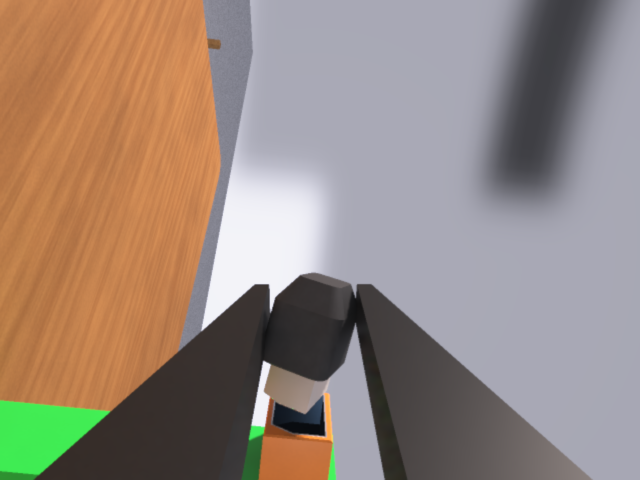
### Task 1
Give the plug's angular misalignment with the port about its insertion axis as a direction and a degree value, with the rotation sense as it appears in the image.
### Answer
clockwise 19 deg
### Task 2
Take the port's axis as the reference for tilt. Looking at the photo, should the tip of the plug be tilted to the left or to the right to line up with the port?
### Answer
To the right.
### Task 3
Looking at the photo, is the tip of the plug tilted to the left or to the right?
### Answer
To the left.
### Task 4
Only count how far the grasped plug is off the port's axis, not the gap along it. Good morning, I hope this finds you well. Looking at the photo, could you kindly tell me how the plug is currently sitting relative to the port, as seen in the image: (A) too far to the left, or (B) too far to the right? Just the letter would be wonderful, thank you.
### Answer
A
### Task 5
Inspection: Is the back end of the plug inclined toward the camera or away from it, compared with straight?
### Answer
The back end is inclined 7° away from the camera.
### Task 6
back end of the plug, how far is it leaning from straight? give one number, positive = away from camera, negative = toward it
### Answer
+7°
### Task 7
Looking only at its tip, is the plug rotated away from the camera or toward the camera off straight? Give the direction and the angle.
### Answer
Toward the camera, 7°
